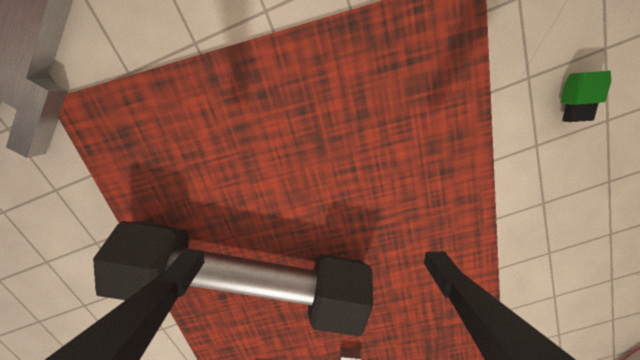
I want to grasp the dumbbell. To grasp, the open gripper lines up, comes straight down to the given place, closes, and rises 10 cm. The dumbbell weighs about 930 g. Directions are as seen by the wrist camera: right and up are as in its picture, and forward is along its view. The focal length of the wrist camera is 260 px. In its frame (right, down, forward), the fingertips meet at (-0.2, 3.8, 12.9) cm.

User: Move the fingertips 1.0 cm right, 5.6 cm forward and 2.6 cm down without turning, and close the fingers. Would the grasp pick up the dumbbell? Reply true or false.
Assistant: false
